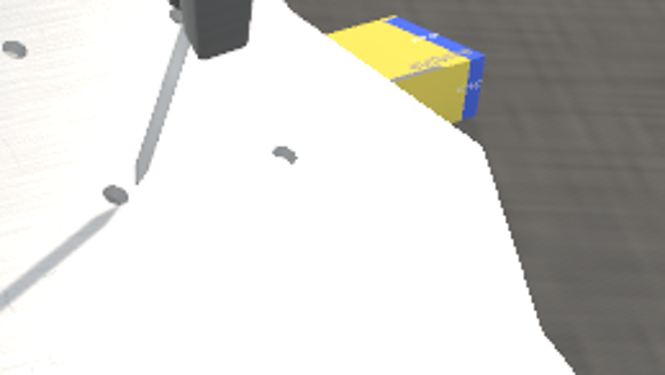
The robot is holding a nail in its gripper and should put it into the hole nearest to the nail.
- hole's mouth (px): (115, 195)
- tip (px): (135, 185)
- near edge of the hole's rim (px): (112, 203)
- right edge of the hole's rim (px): (128, 200)
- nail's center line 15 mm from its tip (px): (161, 107)
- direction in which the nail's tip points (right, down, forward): [-0.20, 0.71, 0.68]
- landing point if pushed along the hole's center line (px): (132, 193)
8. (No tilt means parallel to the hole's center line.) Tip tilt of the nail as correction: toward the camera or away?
As correction, the tip should be tilted 6° away from the camera.
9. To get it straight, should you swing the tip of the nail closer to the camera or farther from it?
farther
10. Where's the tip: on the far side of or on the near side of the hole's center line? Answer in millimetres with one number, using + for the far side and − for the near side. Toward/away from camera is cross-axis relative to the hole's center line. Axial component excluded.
2
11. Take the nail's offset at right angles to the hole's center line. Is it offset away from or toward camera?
Away
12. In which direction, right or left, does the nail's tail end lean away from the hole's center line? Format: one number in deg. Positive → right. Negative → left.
-4
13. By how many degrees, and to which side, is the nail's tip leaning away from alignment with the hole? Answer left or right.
4 degrees, right
